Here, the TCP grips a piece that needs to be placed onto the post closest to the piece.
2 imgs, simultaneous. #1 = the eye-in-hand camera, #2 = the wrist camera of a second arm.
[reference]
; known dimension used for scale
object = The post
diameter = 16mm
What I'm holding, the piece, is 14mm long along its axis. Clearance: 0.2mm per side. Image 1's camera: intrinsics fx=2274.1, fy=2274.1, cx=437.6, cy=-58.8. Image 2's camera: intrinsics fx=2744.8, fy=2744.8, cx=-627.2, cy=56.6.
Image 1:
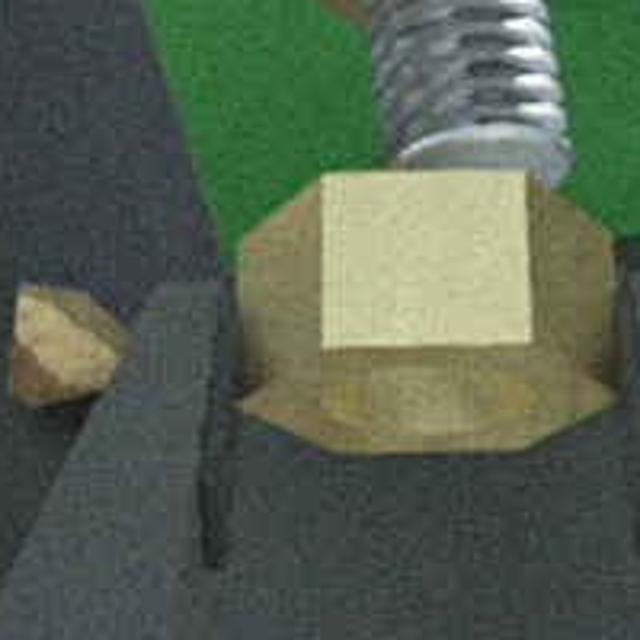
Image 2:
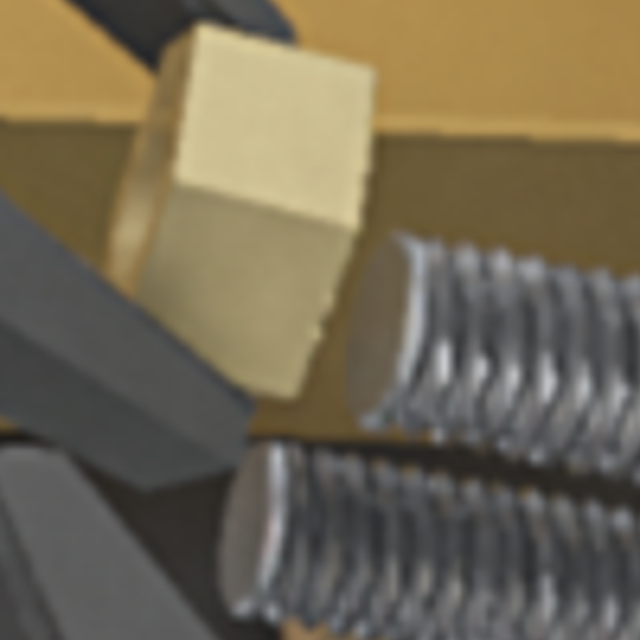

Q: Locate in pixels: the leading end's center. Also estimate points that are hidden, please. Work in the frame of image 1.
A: (425, 234)
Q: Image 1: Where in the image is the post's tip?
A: (478, 177)
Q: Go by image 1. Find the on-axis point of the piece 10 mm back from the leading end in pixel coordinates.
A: (427, 355)
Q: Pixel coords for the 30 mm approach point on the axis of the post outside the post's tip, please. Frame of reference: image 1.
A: (530, 541)
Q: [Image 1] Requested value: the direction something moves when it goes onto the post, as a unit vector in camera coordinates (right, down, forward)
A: [-0.12, -0.86, 0.50]
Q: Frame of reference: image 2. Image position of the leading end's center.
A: (316, 239)
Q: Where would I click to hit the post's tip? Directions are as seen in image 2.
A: (376, 328)
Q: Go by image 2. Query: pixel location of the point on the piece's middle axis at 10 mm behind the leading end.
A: (188, 205)
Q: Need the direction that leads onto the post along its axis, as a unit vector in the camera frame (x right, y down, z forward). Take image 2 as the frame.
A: [0.98, 0.19, -0.07]
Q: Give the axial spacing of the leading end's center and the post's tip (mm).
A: 5.7
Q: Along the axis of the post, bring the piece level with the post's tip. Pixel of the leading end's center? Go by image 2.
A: (389, 253)
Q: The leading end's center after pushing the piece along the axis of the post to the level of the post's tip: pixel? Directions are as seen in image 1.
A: (416, 169)
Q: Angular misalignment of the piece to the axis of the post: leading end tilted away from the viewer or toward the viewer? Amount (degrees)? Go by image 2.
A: 4.1° toward
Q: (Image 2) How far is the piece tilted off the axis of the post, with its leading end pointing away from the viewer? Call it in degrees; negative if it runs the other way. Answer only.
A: -4.1
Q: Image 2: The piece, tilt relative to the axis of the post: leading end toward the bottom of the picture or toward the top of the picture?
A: down
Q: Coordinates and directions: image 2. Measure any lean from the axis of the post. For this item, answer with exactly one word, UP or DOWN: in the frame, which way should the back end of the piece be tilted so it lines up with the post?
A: DOWN
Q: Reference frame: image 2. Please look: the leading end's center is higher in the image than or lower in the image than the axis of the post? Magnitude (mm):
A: 5.9 mm higher
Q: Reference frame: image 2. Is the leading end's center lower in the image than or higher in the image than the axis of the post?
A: higher
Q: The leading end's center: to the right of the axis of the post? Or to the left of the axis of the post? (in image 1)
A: left
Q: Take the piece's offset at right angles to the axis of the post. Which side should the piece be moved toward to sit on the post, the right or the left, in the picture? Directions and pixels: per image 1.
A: right
